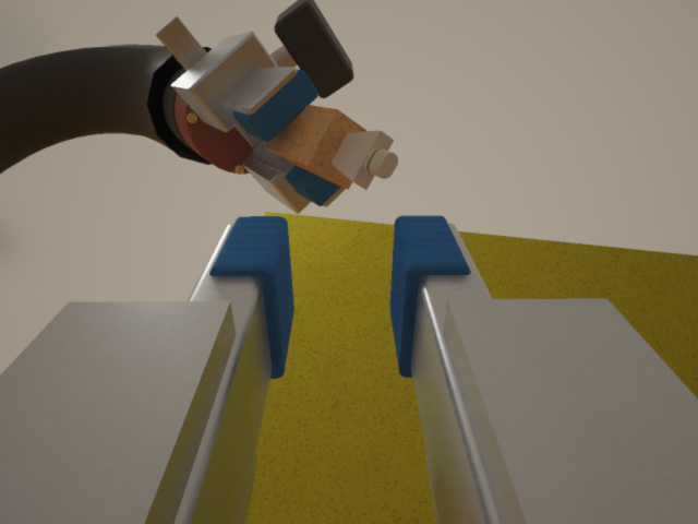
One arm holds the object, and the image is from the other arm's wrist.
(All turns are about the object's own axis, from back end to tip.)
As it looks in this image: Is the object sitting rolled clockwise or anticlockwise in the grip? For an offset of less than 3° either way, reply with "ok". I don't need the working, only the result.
anticlockwise
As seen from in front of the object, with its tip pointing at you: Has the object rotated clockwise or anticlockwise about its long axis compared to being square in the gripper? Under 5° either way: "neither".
anticlockwise
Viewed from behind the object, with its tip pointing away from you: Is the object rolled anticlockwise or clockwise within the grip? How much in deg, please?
clockwise, 20°
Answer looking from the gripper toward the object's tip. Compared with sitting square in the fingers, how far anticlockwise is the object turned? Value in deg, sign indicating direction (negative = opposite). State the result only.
-20
